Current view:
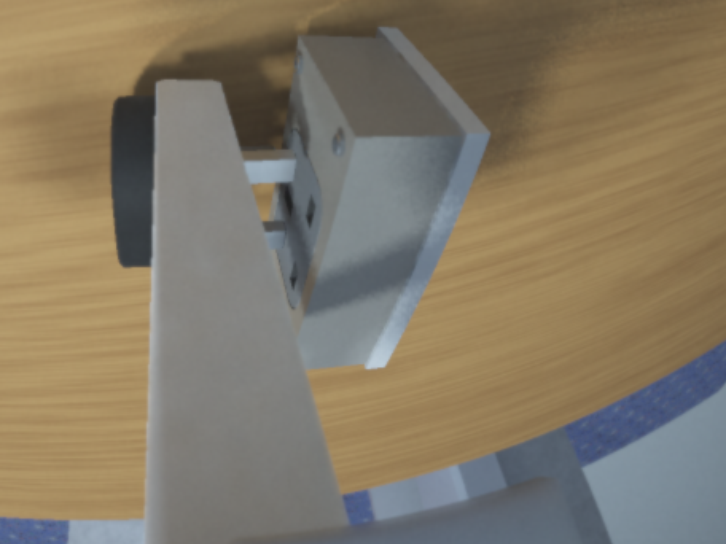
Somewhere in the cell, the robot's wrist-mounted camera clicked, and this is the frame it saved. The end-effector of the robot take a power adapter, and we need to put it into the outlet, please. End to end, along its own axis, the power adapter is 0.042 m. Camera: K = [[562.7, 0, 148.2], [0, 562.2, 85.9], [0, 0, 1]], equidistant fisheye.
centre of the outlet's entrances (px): (294, 219)
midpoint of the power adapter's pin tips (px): (282, 177)
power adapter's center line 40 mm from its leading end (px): (124, 183)
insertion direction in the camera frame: [1.00, 0.01, 0.01]
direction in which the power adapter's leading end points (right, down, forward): [1.00, -0.03, -0.02]
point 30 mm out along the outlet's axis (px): (176, 221)
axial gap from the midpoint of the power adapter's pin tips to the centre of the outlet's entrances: 3.2 mm
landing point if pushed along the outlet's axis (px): (294, 177)
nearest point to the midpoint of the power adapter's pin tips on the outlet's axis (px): (282, 219)

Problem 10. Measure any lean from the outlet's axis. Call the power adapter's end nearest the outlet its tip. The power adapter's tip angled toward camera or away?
toward

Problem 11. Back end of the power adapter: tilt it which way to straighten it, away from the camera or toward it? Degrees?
Toward the camera, 2°

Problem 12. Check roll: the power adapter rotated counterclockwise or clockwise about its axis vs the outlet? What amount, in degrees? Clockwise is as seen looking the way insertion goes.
0 deg

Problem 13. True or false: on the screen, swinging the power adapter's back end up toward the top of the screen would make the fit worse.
False

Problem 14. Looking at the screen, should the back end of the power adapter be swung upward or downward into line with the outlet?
upward
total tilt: 3 deg
